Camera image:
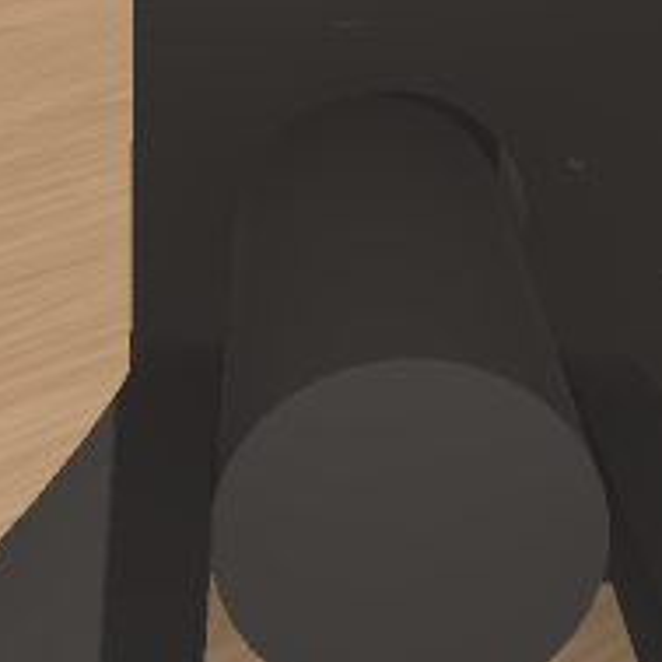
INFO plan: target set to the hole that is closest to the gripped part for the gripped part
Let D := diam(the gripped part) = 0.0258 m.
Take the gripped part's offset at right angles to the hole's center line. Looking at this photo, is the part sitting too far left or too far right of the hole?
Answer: It's sitting too far left.

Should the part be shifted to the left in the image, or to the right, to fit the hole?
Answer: It should be shifted to the right.

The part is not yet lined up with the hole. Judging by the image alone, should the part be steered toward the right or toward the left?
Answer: Toward the right
